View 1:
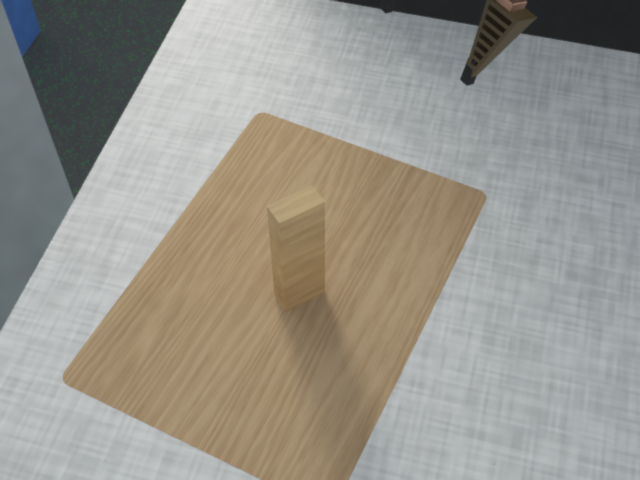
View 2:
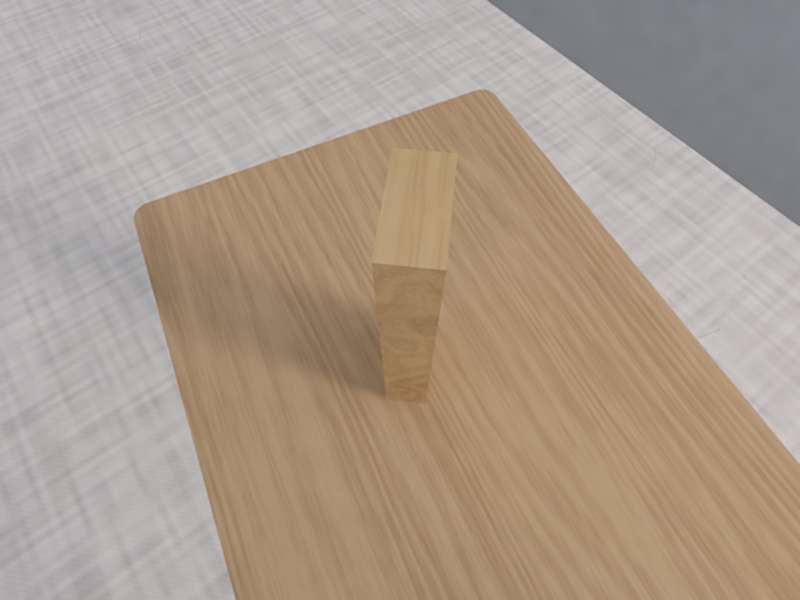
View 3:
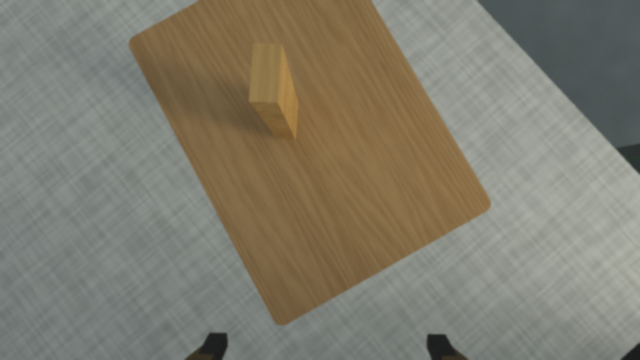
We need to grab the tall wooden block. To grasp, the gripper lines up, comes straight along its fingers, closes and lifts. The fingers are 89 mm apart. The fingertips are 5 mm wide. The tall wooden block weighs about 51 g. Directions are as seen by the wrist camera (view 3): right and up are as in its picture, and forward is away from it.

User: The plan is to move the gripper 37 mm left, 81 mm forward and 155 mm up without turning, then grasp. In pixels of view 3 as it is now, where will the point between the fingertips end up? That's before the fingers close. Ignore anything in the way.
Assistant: [271, 59]

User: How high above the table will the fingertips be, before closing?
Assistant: 103 mm

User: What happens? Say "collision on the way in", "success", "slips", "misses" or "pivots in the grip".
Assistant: success

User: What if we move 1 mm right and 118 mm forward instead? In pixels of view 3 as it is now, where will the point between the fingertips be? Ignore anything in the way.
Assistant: [325, 269]

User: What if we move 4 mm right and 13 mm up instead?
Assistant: [335, 311]

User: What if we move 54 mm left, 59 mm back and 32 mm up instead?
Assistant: [132, 328]
